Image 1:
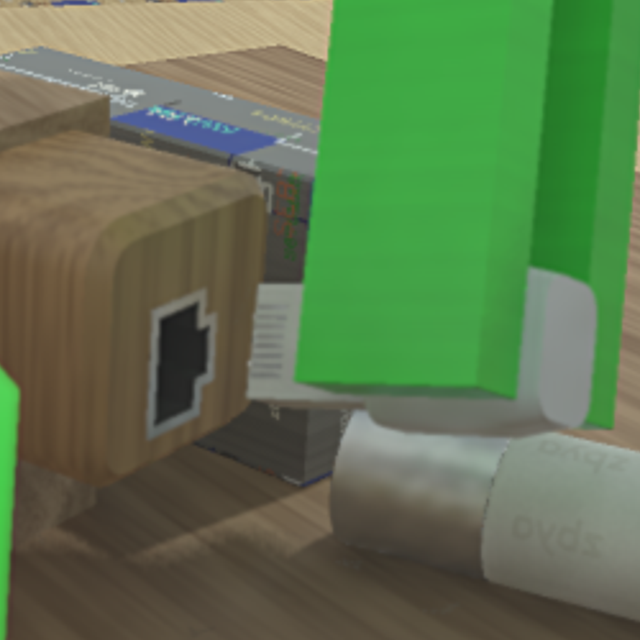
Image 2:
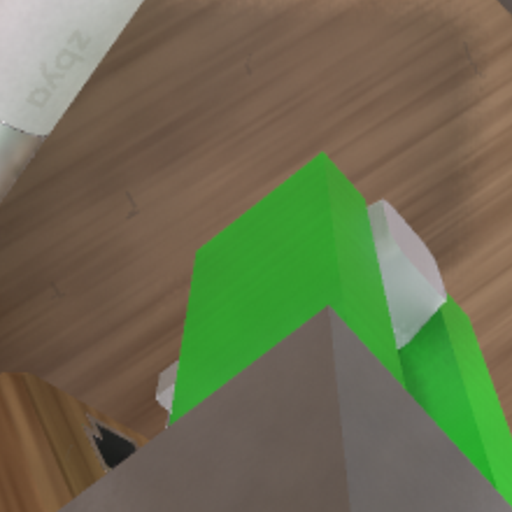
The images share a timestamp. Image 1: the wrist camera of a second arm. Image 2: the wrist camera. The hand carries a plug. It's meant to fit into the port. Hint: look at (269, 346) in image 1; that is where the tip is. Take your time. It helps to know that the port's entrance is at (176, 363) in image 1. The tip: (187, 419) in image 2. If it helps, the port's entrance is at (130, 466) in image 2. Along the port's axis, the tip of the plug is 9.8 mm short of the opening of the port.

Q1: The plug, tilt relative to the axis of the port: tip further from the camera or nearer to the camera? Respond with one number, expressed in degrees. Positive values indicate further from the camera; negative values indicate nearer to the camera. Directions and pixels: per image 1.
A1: 6
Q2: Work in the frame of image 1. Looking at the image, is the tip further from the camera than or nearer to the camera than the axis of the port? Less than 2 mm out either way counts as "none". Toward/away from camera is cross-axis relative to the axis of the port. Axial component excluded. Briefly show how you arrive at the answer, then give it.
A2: Image 1: tip at (269, 346), port at (176, 363)
Image 2: tip at (187, 419), port at (130, 466)
Let g be the gap along the axis, d the offset away from image 1's camera, and s the offset downward in image 1
s ≈ -4.5 mm
In image 1 it looks 8.5 mm out along the axis: 0.85 g + 0.53 d + 0.01 s = 8.5
In image 2 it looks 1.2 mm across the axis (right is positive): -0.94 d - 0.34 s = 1.2
Solving: g = 9.8 mm, d = 0.4 mm
Answer: none
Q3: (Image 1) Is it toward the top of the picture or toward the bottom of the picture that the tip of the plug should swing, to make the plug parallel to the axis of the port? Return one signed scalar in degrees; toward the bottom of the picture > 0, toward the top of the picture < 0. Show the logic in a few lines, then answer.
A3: Tip at (269, 346)
30 mm back along its center line: (534, 350)
If it were straight, that would be at (534, 425)
The difference has a component of 70.5 px toward the top of the picture
At about 10.65 px/mm, that's 70.5 / 10.65 = 6.6 mm
Its tail end leans asin(6.6 / 30) = 13° that way, so its tip points toward the bottom of the picture
Answer: -13
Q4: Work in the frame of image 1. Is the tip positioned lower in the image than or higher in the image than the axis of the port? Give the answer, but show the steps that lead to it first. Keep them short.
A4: Tip at (269, 346), port at (176, 363)
Gap along the axis ≈ 9.8 mm
Pushed straight in, it lands at (190, 323)
Its miss has a component of 43.1 px toward the top of the picture
Scale that way ≈ 9.54 px/mm
Offset = 43.1 / 9.54 = 4.5 mm
Answer: higher
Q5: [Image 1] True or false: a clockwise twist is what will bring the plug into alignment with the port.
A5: False
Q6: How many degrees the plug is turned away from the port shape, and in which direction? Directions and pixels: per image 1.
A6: 25° clockwise
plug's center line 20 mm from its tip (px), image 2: (320, 318)
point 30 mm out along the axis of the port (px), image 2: (299, 279)
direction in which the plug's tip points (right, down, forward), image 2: [-0.76, 0.63, 0.15]
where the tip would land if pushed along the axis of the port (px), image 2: (129, 483)
